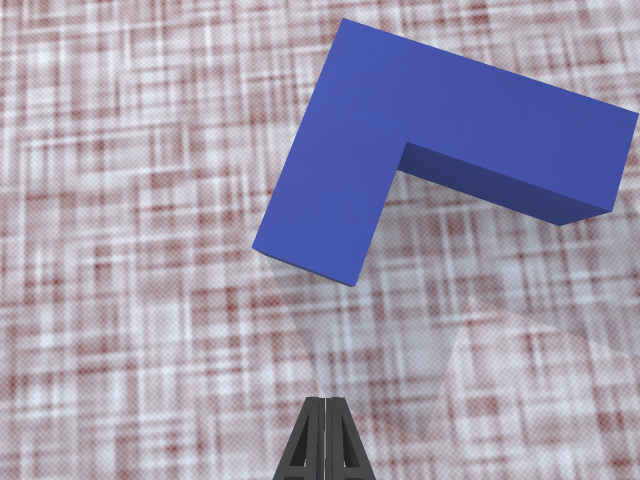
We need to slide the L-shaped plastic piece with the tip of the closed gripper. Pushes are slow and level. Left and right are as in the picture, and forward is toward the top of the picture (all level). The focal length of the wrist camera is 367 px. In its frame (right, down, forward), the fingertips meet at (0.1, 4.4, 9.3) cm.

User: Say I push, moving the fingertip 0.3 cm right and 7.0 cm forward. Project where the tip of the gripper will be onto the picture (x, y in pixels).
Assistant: (335, 146)

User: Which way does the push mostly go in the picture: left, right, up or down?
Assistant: up

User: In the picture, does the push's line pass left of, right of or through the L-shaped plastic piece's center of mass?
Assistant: Left of it

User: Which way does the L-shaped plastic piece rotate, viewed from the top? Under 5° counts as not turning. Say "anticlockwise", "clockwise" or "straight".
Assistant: clockwise

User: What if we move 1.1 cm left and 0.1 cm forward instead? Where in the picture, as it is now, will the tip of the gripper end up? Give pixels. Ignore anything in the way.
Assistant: (282, 408)
